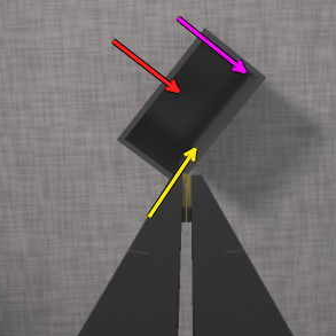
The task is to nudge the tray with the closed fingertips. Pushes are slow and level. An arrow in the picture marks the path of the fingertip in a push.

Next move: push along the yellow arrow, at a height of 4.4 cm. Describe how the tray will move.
It slides, and turns counterclockwise by about 15° (seen from above).
